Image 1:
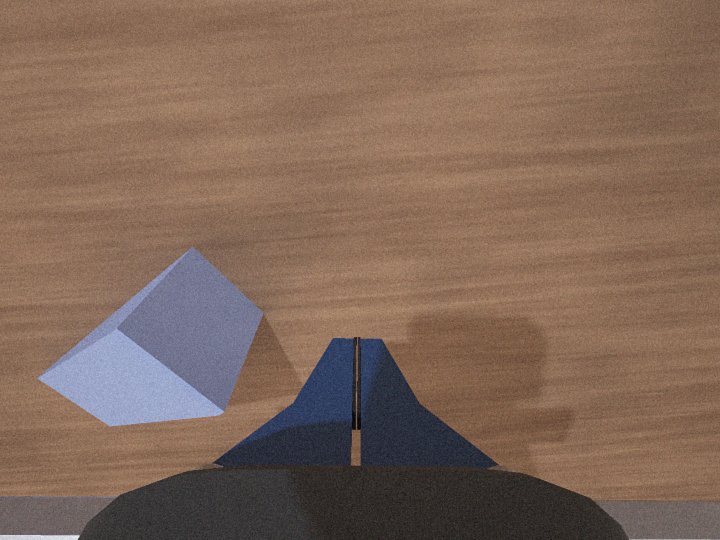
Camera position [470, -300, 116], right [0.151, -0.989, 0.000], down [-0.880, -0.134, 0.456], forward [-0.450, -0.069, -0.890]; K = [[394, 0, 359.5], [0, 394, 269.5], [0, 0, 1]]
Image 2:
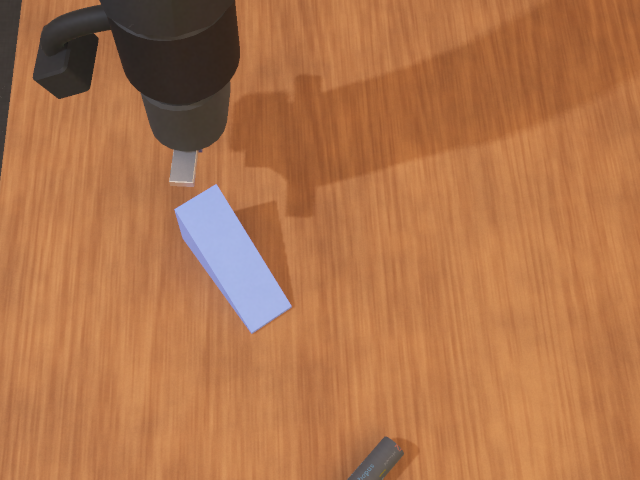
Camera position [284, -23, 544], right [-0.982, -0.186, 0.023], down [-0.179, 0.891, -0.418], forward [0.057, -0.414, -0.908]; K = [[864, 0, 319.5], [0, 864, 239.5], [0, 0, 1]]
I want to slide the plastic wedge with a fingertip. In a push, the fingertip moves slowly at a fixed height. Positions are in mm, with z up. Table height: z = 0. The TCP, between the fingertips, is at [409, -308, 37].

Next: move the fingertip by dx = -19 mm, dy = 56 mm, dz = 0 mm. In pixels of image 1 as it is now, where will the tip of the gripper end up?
[132, 375]

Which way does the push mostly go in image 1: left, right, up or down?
left

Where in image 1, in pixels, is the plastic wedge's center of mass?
[150, 354]

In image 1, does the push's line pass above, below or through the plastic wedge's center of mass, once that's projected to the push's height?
Above it

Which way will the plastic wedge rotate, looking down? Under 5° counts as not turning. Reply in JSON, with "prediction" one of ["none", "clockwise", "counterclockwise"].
{"prediction": "counterclockwise"}

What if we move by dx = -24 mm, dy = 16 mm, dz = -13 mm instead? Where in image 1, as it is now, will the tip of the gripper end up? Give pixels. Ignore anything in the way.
[294, 373]

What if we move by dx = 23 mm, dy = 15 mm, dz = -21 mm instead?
[313, 222]
